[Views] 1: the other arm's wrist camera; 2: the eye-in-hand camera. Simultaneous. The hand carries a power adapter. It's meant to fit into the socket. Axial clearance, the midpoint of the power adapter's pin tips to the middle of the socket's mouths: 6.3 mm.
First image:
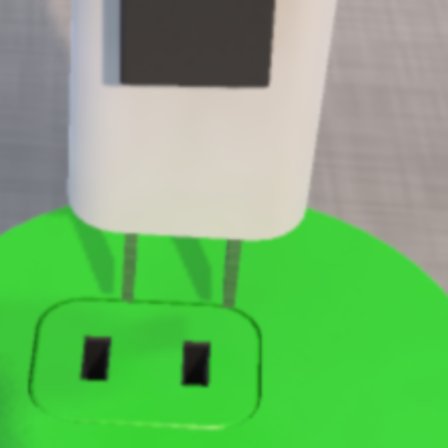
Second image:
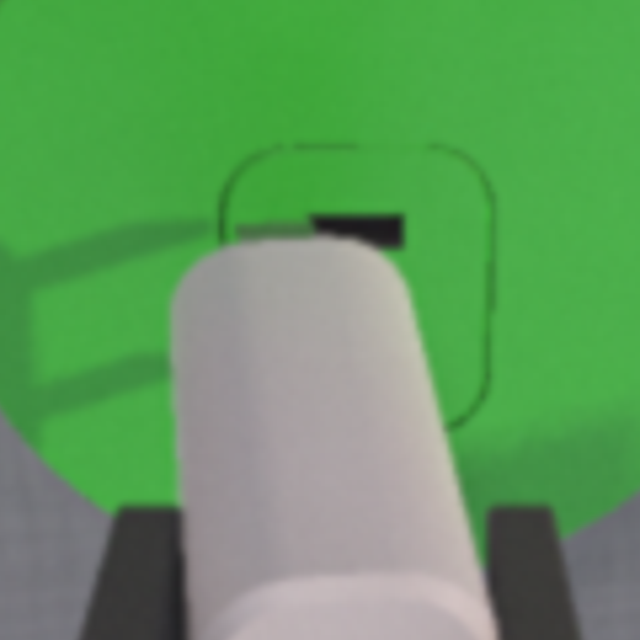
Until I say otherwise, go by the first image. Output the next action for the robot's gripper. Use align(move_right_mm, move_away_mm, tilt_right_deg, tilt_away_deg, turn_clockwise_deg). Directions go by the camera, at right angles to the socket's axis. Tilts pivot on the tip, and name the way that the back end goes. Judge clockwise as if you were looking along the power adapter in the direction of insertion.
align(-3.7, -6.9, -1, 4, 0)
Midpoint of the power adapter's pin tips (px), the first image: (178, 289)
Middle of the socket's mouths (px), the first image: (145, 360)
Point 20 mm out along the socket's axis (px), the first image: (150, 240)
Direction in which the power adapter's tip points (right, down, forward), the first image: [0.05, 0.66, 0.75]
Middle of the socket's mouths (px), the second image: (357, 297)
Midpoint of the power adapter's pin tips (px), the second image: (275, 296)
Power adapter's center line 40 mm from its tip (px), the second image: (317, 562)
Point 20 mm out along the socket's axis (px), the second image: (365, 418)
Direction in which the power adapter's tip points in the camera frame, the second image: [-0.11, -0.51, 0.85]
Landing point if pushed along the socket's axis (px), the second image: (275, 261)
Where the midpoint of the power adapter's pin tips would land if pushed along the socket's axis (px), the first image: (176, 325)
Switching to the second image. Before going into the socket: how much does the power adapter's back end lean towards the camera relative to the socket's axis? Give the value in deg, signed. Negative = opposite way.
1
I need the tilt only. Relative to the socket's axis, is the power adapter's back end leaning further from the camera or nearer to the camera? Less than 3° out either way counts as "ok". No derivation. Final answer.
ok
